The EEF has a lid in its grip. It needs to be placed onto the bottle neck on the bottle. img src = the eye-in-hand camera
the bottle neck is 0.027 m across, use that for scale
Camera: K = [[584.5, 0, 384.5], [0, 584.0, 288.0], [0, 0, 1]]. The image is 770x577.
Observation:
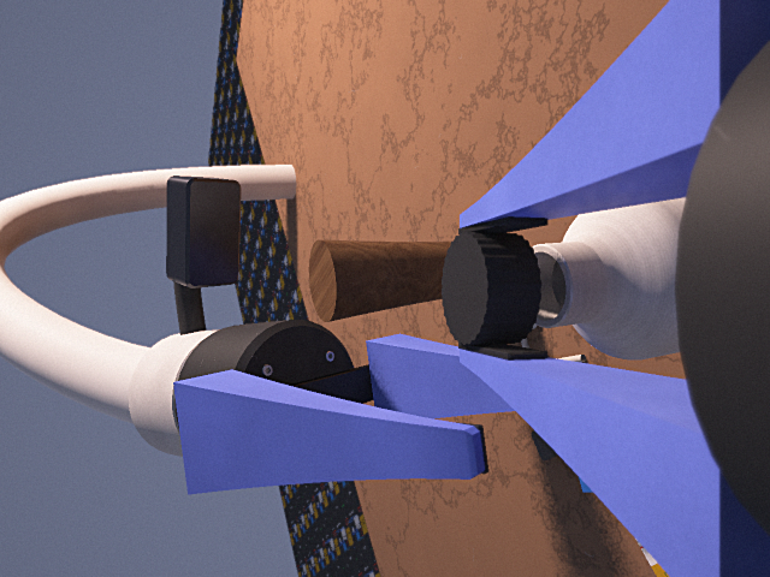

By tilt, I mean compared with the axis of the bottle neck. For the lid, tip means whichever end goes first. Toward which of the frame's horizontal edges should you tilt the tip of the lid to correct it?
Toward the top edge

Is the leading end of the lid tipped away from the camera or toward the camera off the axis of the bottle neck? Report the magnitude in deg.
Toward, 8 deg

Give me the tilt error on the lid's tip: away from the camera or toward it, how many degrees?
Toward the camera, 8°
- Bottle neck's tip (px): (541, 286)
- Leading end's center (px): (512, 288)
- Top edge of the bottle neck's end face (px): (536, 246)
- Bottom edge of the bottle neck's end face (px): (546, 326)
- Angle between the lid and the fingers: 90 deg
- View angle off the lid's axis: 61 deg
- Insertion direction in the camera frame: [0.90, -0.09, 0.42]
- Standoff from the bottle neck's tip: 12 mm
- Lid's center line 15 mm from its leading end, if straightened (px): (471, 293)
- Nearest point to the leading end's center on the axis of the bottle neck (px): (512, 289)
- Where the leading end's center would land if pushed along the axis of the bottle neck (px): (541, 285)
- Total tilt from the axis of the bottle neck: 10 deg
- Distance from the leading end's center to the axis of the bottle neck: 0 mm
